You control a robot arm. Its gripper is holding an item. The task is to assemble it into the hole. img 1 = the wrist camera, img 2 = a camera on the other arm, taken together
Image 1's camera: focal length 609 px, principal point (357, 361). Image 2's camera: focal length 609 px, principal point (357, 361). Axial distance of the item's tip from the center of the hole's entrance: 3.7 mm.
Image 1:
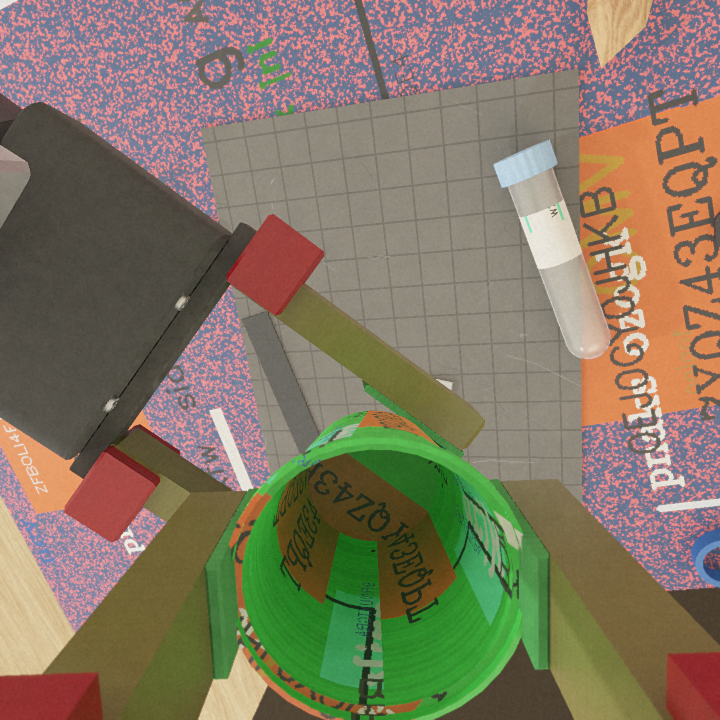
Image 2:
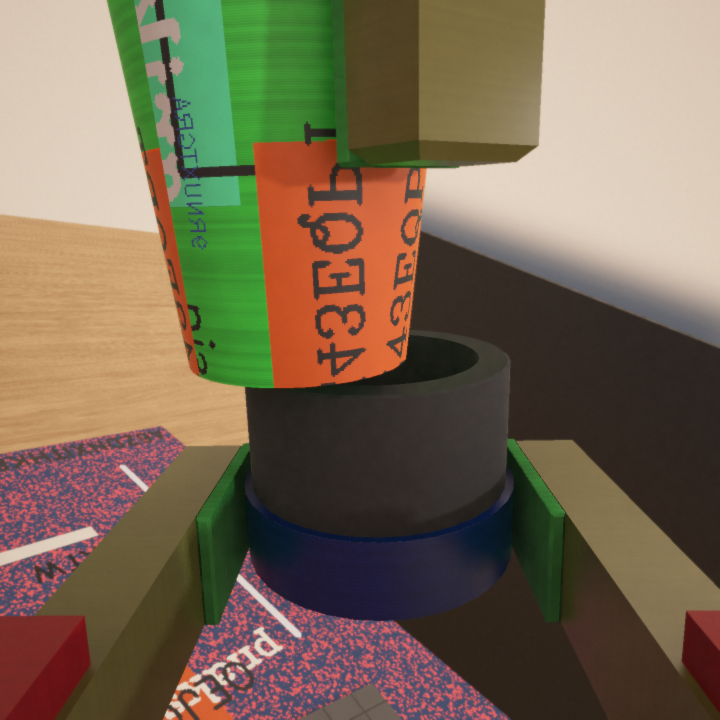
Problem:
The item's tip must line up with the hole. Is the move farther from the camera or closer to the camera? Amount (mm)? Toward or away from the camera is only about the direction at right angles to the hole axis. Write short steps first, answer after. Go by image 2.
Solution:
Image 2: tip at (299, 356), hole at (375, 355)
Image 1: tip at (372, 477), hole at (387, 540)
Let g be the gap along the axis, d the offset away from image 2's camera, and s the offset to the right in image 2
s ≈ -13.0 mm
In image 2 it looks 0.1 mm out along the axis: 0.97 g + 0.25 d + 0.01 s = 0.1
In image 1 it looks -2.3 mm across the axis (right is positive): 0.79 d - 0.62 s = -2.3
Solving: g = 3.6 mm, d = -13.1 mm
=> farther, 13.1 mm
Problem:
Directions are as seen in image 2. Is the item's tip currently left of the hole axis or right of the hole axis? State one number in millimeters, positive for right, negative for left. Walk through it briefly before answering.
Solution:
Tip at (299, 356), hole at (375, 355)
Gap along the axis ≈ 3.7 mm
Pushed straight in, it lands at (300, 378)
Its miss has a component of 75.5 px left
Scale that way ≈ 5.78 px/mm
Offset = 75.5 / 5.78 = 13.1 mm
=> -13.1
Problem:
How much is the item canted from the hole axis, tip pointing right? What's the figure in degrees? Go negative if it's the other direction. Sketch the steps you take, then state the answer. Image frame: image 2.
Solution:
Tip at (299, 356)
50 mm back along its center line: (281, 9)
If it were straight, that would be at (281, 9)
The difference has a component of 0.0 px right
At about 7.18 px/mm, that's 0.0 / 7.18 = 0.0 mm
Its tail end leans asin(0.0 / 50) = 0° that way
=> 0
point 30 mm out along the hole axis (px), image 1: (393, 601)
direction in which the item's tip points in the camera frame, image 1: [0.01, -0.13, 0.99]
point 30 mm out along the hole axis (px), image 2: (372, 185)
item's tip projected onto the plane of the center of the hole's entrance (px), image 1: (372, 473)
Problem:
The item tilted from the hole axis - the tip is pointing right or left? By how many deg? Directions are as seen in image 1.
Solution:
0°
